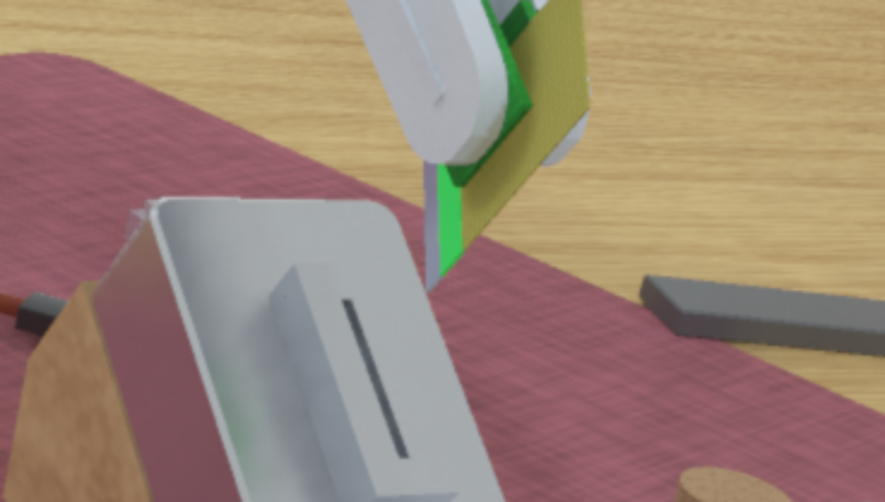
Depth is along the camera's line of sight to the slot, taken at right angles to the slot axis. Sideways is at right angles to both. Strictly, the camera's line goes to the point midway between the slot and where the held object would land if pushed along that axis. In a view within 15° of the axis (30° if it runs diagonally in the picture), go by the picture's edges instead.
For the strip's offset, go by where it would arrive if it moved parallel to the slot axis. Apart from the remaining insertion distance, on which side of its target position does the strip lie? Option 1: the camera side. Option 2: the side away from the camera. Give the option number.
2
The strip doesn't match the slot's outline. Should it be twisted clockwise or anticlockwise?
anticlockwise
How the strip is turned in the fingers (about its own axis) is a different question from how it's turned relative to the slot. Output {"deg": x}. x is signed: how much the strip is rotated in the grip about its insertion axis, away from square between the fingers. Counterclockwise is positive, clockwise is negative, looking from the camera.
{"deg": -20}
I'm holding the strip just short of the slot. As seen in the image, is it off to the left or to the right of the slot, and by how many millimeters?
To the left, 8.9 mm
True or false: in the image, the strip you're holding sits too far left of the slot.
True
